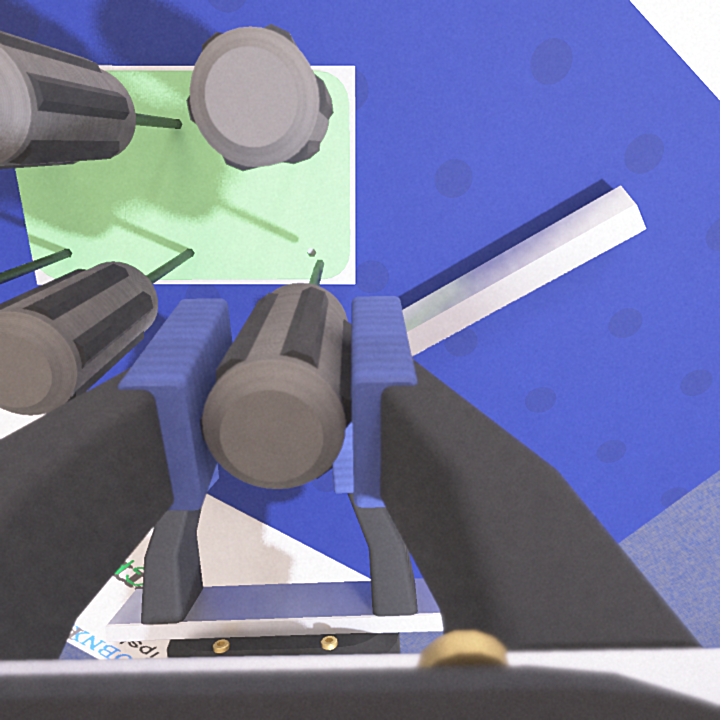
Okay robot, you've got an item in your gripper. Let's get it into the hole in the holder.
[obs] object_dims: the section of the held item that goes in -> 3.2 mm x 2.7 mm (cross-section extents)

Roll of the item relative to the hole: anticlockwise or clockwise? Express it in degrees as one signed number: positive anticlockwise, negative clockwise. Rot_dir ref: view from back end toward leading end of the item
1
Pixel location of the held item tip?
[319, 263]
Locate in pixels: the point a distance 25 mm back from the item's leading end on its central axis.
[315, 279]
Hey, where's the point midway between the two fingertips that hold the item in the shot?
[293, 351]
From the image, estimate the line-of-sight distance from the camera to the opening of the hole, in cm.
21.9 cm
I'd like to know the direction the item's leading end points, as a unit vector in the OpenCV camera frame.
[-0.01, -0.34, 0.94]
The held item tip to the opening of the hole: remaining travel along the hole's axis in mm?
Hard to tell from nearly end-on: probably 4 to 27 mm. A look from the side would help.
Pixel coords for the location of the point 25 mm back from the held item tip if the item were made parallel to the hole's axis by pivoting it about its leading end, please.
[315, 279]
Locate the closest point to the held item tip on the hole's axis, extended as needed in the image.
[307, 263]
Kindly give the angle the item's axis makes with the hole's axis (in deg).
0
